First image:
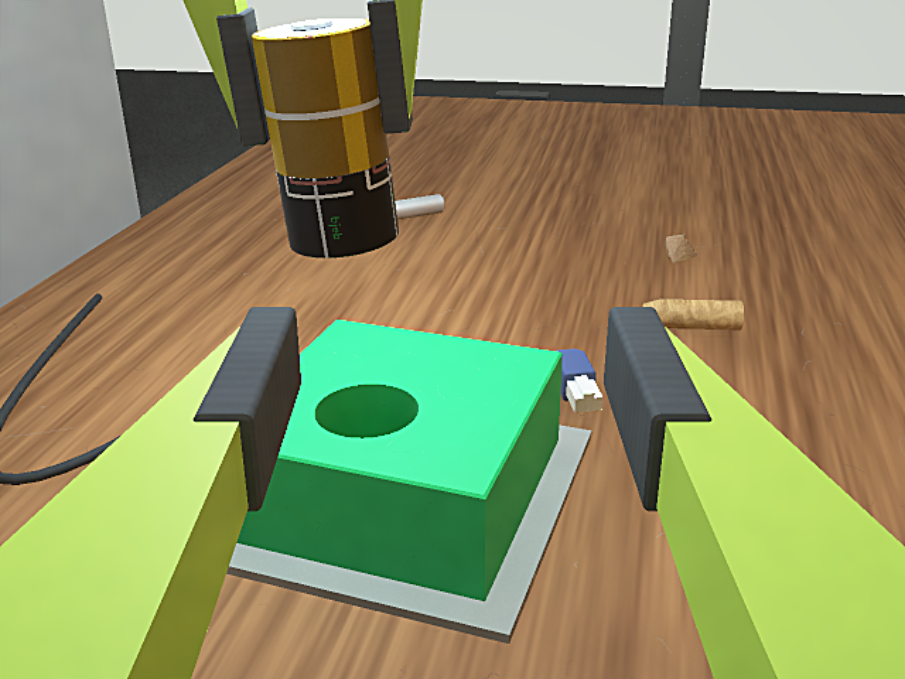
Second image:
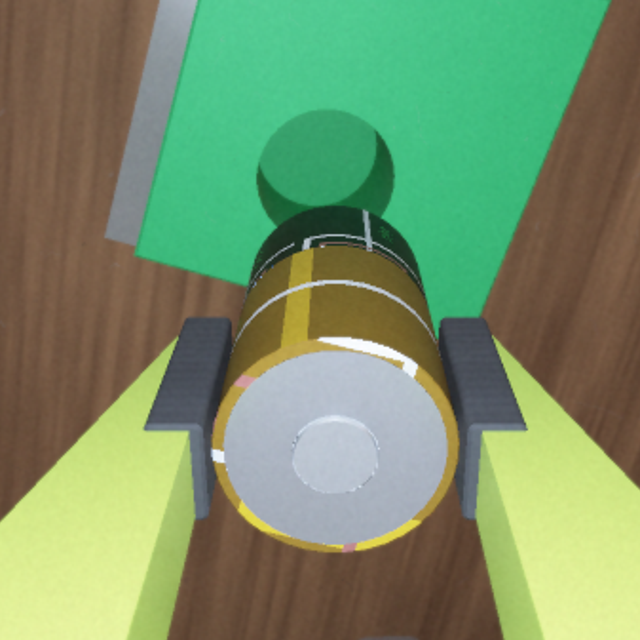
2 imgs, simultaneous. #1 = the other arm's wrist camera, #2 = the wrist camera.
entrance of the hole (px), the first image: (366, 409)
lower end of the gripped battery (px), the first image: (344, 238)
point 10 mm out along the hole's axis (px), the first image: (365, 383)
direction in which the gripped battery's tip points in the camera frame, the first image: [0.09, 0.89, 0.44]
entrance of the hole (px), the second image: (325, 179)
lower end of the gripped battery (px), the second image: (335, 288)
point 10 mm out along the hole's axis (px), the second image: (328, 190)
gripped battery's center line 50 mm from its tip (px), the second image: (335, 412)
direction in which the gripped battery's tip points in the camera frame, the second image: [0.00, -0.42, 0.91]
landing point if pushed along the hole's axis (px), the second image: (315, 199)
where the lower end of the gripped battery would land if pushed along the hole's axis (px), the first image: (357, 417)

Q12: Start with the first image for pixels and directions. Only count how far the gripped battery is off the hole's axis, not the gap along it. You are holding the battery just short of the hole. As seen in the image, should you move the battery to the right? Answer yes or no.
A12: Yes

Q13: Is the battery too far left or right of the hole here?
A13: left

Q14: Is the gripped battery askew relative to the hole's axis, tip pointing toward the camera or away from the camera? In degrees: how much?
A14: toward, 0.8°

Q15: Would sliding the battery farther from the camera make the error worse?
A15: No

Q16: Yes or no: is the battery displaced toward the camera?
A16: Yes
